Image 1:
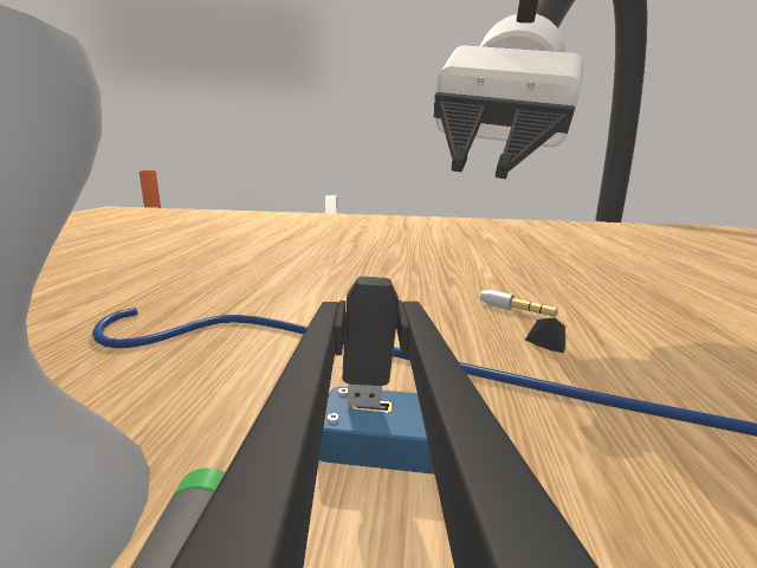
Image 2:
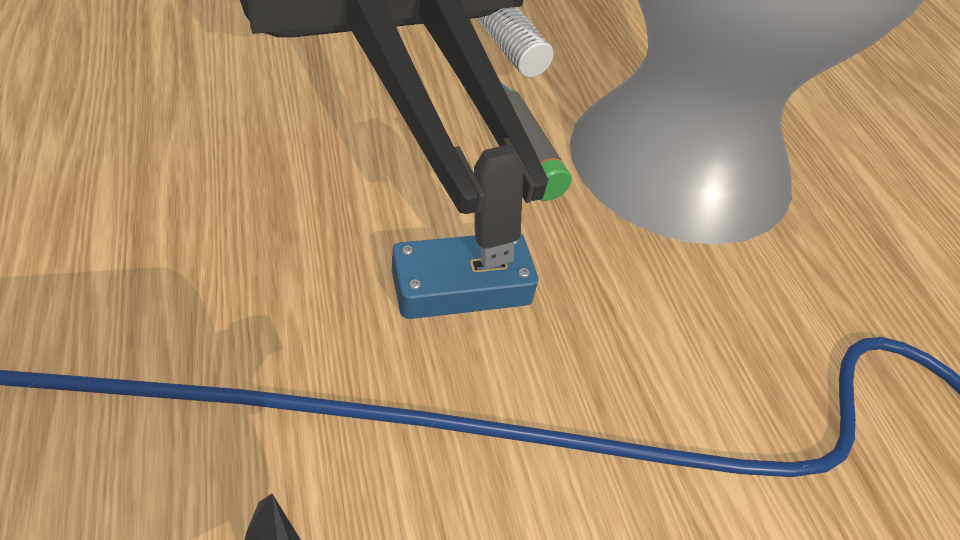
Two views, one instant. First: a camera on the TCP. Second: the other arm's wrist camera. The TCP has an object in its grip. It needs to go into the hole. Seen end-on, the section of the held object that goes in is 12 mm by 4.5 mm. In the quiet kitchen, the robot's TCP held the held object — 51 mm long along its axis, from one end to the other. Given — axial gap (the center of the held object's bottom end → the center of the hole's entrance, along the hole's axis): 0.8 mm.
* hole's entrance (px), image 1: (372, 405)
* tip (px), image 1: (363, 402)
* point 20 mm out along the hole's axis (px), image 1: (373, 356)
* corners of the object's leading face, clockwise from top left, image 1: (347, 397), (379, 399), (379, 408), (347, 406)
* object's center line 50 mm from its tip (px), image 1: (374, 282)
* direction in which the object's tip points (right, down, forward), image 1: [-0.08, 0.89, 0.45]
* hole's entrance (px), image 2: (489, 264)
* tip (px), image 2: (497, 262)
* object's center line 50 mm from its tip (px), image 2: (499, 152)
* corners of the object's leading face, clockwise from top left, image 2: (480, 262), (509, 254), (513, 261), (485, 269)
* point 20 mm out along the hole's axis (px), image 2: (495, 228)
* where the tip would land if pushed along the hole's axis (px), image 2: (497, 263)
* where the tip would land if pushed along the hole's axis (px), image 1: (363, 404)
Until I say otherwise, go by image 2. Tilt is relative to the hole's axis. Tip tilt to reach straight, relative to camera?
7° away from the camera.
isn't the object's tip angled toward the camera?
yes
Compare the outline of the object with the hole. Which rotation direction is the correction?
Clockwise
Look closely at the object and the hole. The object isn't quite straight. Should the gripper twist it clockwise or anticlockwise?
clockwise
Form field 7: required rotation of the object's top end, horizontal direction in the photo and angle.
Right, 8°
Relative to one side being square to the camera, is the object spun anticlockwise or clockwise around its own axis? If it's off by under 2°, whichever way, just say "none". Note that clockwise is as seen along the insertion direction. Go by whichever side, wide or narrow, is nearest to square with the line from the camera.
anticlockwise
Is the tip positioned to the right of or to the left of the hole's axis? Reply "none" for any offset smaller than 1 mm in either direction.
right
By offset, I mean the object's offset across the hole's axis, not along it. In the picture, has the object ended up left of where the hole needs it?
No
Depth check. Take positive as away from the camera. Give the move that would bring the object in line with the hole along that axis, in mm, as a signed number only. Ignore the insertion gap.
-1.2
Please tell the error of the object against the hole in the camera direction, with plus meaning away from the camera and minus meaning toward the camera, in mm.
+1.2 mm
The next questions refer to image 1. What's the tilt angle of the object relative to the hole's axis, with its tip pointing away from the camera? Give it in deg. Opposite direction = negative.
10
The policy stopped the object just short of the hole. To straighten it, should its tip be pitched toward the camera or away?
Its tip should be pitched toward the camera.
